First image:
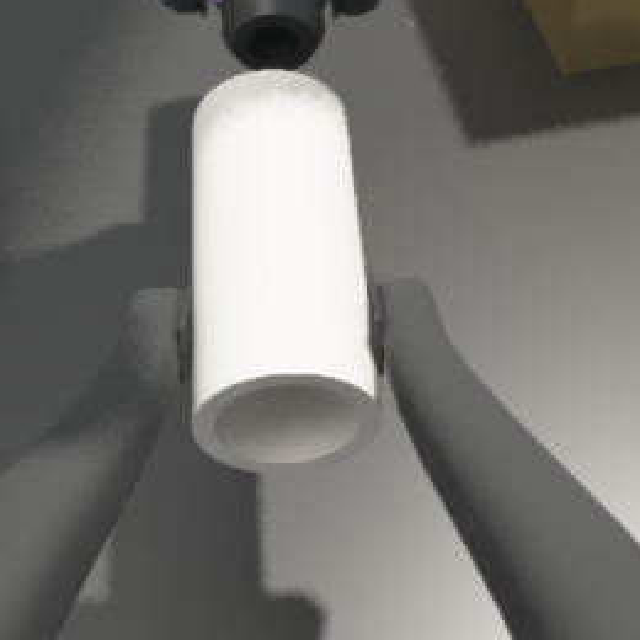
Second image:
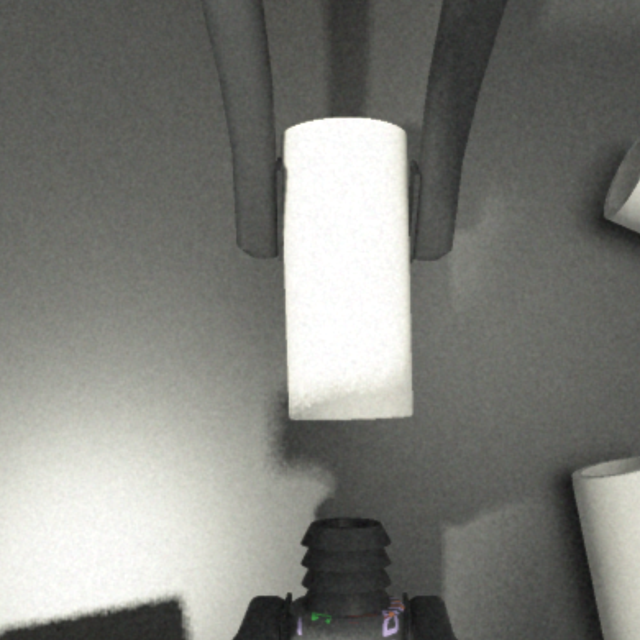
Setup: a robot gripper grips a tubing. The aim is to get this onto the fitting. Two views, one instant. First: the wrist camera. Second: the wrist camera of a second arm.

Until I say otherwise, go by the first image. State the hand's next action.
Move the tubing 1.0 mm to the right and 2.2 mm away from the viewer. Then push it straight on.
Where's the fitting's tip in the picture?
(273, 44)
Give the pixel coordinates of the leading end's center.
(269, 123)
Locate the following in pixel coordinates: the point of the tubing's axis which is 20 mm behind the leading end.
(276, 231)
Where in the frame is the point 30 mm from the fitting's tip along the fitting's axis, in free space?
(278, 188)
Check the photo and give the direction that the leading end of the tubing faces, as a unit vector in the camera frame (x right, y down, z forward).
[-0.04, -0.68, 0.73]
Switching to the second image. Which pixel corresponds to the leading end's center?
(351, 417)
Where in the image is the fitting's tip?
(345, 523)
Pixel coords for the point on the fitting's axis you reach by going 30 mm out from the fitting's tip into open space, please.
(344, 359)
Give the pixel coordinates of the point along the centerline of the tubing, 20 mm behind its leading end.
(348, 305)
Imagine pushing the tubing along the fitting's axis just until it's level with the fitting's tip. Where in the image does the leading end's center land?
(351, 525)
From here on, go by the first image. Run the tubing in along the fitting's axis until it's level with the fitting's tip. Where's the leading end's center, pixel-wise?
(267, 34)
